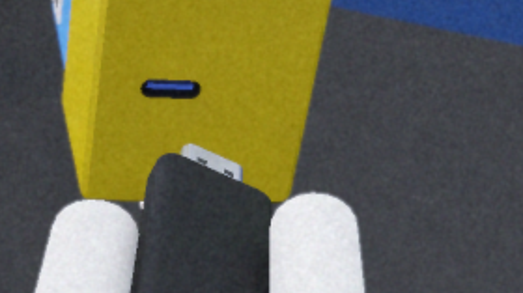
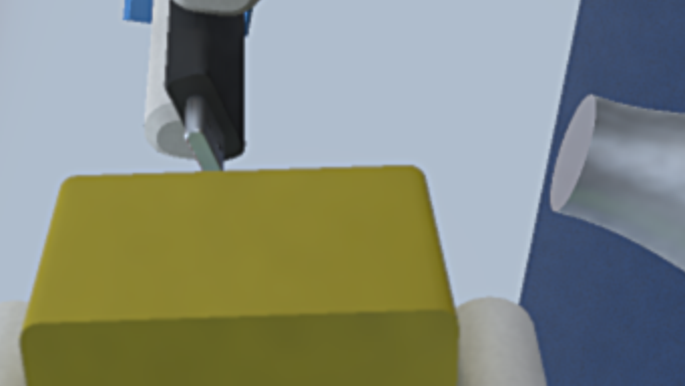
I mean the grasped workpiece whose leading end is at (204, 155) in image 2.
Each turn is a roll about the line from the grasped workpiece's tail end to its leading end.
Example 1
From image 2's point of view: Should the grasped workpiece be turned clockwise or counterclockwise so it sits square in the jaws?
clockwise
